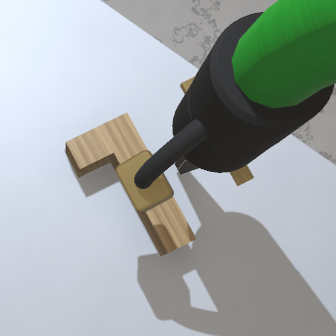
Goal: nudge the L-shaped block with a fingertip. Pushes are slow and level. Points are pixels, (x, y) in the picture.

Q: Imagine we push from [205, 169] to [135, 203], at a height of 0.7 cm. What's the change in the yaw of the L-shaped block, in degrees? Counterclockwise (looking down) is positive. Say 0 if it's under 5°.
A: -23
